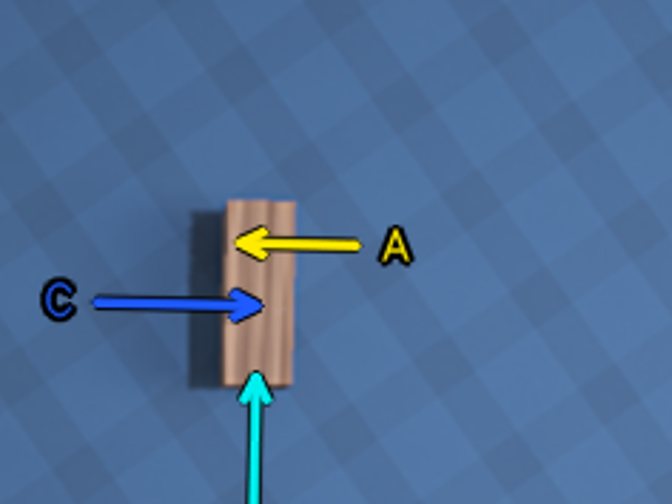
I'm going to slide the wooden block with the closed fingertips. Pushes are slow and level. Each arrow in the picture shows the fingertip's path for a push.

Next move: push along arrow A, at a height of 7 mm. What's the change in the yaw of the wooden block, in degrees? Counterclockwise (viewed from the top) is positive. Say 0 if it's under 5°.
40
